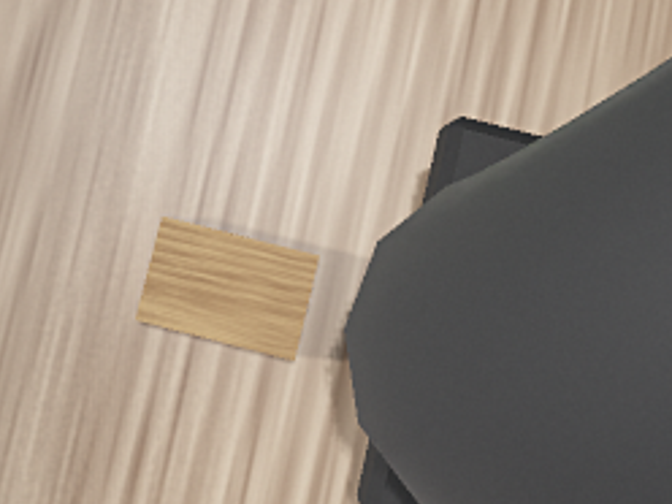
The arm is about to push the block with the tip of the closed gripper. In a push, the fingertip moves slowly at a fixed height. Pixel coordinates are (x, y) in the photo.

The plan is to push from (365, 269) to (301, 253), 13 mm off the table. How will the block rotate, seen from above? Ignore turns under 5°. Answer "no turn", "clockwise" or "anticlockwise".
anticlockwise
